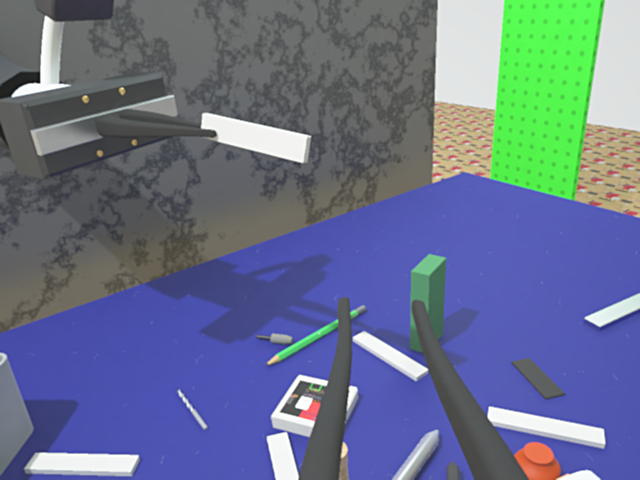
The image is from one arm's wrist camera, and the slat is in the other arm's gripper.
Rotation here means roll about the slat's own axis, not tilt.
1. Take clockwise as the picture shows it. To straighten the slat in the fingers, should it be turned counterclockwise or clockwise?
Counterclockwise
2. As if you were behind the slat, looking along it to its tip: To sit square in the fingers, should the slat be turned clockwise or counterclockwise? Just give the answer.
Clockwise
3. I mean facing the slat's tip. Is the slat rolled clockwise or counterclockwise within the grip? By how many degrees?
Clockwise, 15°
